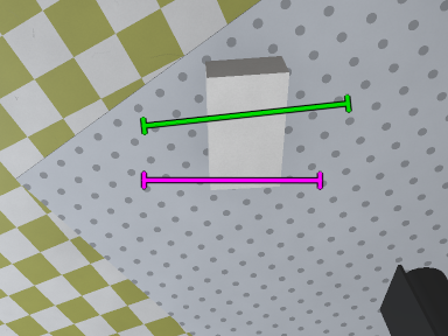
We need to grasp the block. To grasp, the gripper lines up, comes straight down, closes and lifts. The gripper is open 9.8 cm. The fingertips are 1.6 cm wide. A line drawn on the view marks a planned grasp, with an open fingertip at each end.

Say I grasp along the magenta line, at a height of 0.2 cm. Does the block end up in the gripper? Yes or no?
No
